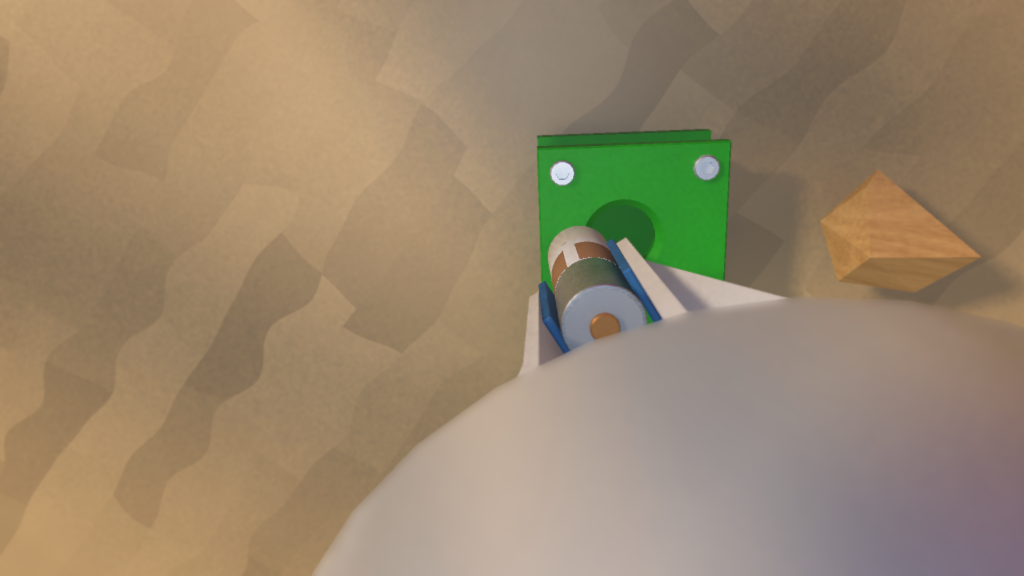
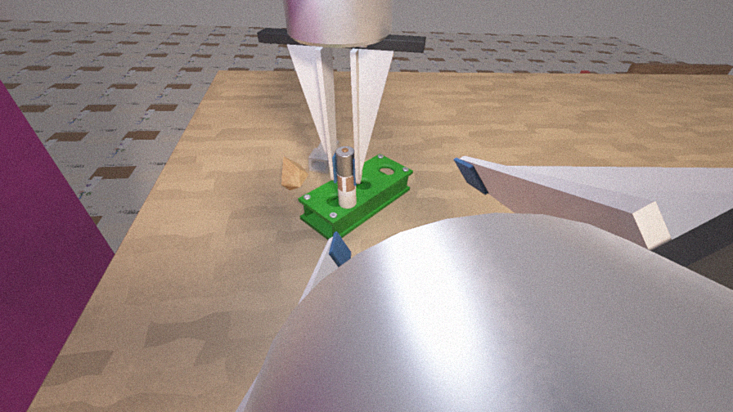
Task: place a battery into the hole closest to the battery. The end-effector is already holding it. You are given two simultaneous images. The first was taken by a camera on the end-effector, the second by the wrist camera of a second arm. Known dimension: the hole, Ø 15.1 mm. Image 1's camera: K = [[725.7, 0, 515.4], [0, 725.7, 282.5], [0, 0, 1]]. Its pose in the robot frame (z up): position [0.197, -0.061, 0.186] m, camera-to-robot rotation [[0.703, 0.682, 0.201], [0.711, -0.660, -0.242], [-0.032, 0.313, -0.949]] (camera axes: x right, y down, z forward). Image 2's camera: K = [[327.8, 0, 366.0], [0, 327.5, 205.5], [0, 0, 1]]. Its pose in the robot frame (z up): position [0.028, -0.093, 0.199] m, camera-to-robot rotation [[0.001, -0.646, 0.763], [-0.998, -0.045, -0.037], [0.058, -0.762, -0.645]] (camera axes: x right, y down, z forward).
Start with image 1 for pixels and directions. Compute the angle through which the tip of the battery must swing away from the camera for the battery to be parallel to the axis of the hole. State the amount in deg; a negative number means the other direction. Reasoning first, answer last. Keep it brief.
Tip at [578, 255]
50 mm back along its center line: [604, 326]
If it were straight, that would be at [594, 339]
The difference has a component of 9.9 px toward the camera
At about 5.63 px/mm, that's 9.9 / 5.63 = 1.8 mm
Its back end leans asin(1.8 / 50) = 2° that way, so its tip points away from the camera
=> -2
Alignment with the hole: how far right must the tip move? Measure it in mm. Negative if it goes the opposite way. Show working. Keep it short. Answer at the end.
Tip at [578, 255], hole at [623, 238]
Gap along the axis ≈ 0.5 mm
Pushed straight in, it lands at [578, 255]
Its miss has a component of 47.4 px left
Scale that way ≈ 4.38 px/mm
Offset = 47.4 / 4.38 = 10.8 mm
=> 10.8
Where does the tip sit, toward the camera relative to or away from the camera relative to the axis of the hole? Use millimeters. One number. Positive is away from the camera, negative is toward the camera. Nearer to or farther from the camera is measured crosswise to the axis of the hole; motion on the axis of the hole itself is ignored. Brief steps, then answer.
Image 1: tip at [578, 255], hole at [623, 238]
Image 2: tip at [347, 203], hole at [335, 199]
Let g be the gap along the axis, d the offset away from image 1's camera, and s the offset to the right in image 1
s ≈ -10.8 mm
In image 1 it looks -0.4 mm out along the axis: 0.28 g + 0.95 d + 0.11 s = -0.4
In image 2 it looks -2.8 mm out along the axis: 0.77 g + 0.54 d + 0.33 s = -2.8
Solving: g = 0.5 mm, d = 0.7 mm
=> 0.7
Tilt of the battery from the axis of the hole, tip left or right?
Left
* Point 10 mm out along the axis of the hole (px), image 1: [628, 250]
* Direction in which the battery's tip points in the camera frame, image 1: [0.00, -0.27, 0.96]
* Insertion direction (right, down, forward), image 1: [0.03, -0.31, 0.95]
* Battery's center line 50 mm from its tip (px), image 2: [345, 150]
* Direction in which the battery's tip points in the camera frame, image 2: [0.00, 0.76, 0.65]
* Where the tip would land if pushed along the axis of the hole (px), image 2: [347, 203]
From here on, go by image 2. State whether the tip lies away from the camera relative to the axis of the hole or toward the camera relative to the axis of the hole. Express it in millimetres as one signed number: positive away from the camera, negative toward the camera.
-4.7
